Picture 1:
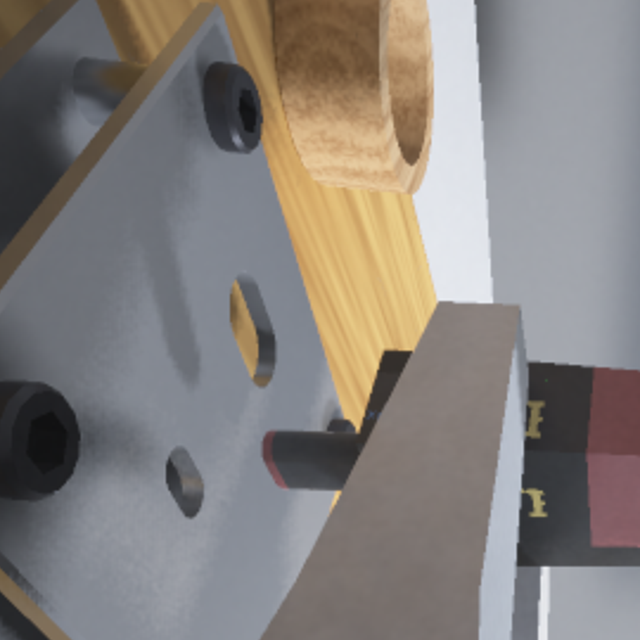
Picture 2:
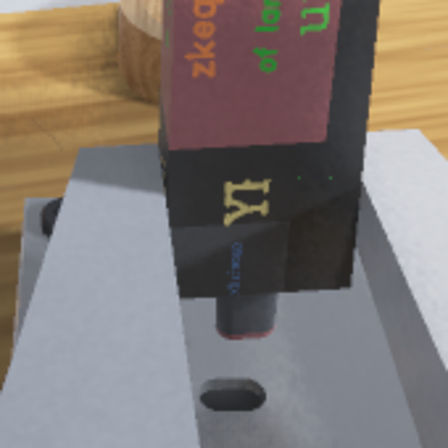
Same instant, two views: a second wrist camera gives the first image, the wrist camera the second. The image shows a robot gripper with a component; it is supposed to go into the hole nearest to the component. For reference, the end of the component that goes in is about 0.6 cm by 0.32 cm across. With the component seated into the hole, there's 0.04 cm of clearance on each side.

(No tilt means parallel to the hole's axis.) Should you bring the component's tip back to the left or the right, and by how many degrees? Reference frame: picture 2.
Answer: The left, 3°
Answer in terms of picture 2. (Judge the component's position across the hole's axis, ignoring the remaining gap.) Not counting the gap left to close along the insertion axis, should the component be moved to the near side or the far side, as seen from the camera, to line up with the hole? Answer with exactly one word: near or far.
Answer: near
